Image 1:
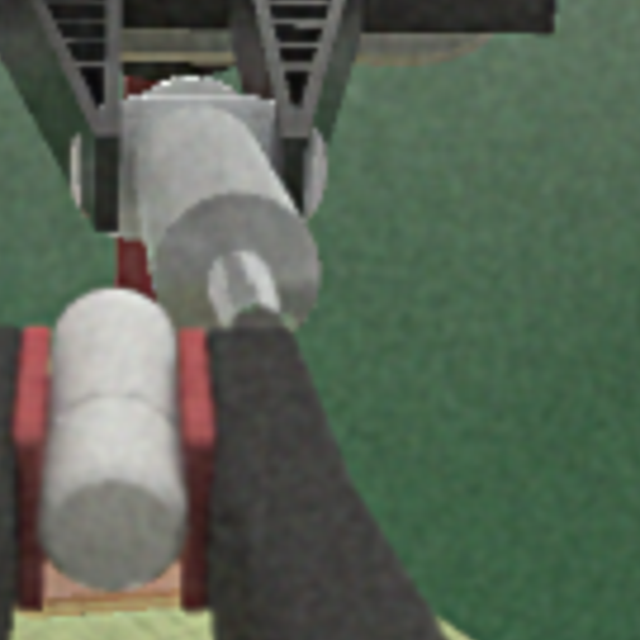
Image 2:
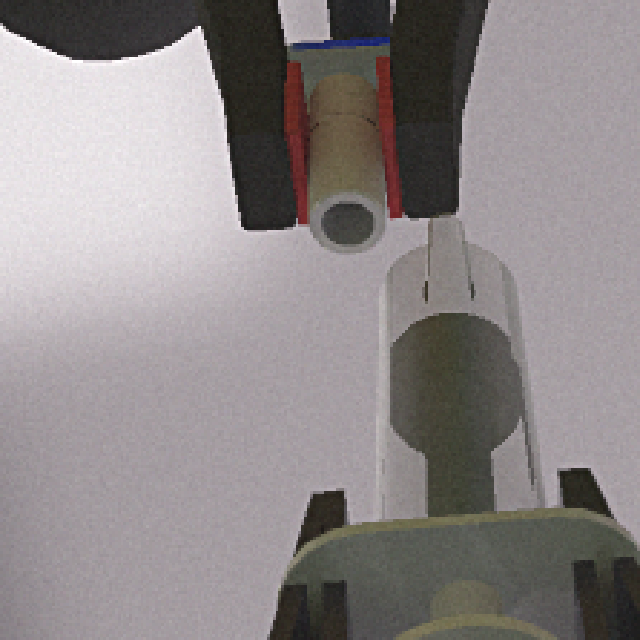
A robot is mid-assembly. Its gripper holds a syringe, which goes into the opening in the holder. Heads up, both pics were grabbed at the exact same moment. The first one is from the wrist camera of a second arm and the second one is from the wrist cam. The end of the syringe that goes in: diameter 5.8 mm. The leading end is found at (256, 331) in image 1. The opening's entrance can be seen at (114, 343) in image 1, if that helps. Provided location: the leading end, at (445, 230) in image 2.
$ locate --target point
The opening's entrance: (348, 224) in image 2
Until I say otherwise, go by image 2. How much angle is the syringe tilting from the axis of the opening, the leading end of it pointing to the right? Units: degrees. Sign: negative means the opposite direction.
1
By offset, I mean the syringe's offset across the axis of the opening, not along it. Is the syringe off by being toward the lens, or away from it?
Toward the lens, 1.2 mm.
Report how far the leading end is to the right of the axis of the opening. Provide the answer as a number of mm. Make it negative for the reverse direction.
11.8
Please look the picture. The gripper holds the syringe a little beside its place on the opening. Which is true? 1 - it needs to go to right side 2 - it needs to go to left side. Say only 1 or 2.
2
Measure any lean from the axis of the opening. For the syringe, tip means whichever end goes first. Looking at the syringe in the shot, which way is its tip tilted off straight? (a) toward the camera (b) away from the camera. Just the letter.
b
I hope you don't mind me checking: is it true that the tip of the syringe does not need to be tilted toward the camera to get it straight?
No
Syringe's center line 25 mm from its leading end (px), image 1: (232, 265)
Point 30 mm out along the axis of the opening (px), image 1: (115, 209)
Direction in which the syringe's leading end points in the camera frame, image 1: [0.05, 0.30, -0.95]
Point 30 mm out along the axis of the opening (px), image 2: (352, 373)
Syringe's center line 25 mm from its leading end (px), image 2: (450, 321)
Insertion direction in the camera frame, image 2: [-0.14, -0.64, 0.76]
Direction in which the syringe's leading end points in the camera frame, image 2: [-0.12, -0.50, 0.86]
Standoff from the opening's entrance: 4.2 mm
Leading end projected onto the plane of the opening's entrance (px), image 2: (443, 211)
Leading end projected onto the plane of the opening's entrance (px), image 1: (260, 353)
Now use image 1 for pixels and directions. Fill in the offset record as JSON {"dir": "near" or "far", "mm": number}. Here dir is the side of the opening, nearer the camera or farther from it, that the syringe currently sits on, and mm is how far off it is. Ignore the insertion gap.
{"dir": "far", "mm": 1.9}
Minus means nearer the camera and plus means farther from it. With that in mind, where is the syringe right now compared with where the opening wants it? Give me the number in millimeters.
+1.9 mm
